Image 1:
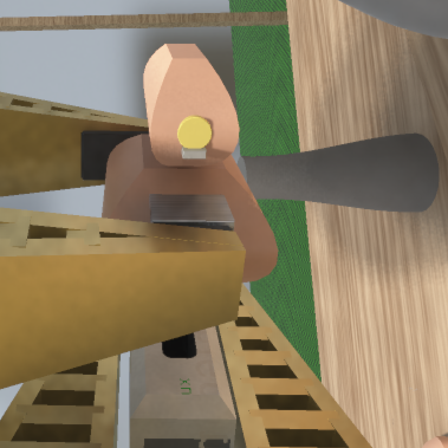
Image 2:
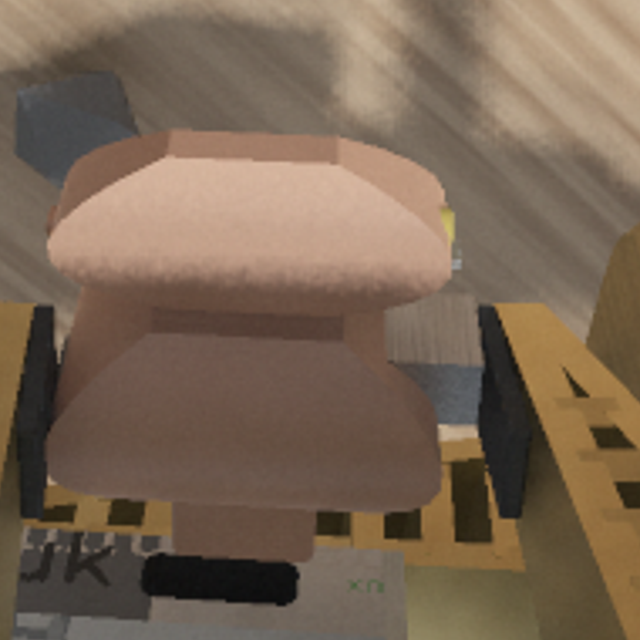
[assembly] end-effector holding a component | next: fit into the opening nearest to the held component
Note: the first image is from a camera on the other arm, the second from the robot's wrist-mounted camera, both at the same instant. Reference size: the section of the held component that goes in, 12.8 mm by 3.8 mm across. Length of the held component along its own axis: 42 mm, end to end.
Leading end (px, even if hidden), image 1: [172, 309]
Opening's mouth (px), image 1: [176, 329]
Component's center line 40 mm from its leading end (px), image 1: [184, 62]
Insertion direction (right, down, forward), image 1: [-0.01, 0.93, 0.36]
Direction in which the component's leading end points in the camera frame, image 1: [-0.01, 0.93, 0.36]
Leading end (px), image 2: [243, 544]
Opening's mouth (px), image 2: [219, 578]
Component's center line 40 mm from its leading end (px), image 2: [252, 165]
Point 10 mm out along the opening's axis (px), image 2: [221, 497]
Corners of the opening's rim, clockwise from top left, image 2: [144, 551], [299, 561], [298, 606], [138, 596]
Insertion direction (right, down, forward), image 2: [-0.01, 0.88, 0.48]
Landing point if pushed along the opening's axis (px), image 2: [241, 589]
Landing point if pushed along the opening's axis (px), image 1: [171, 337]
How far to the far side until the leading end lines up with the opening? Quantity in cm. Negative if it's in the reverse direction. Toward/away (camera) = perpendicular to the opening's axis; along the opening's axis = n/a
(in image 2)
0.1
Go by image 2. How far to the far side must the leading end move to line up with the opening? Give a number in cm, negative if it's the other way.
0.1
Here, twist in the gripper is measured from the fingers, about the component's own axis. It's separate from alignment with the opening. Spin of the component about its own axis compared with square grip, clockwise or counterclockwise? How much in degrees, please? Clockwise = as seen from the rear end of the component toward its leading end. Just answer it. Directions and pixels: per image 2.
Clockwise, 5°
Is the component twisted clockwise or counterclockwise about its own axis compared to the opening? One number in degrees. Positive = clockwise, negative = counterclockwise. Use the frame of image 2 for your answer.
0
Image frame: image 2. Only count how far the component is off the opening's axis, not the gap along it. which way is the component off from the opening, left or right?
right
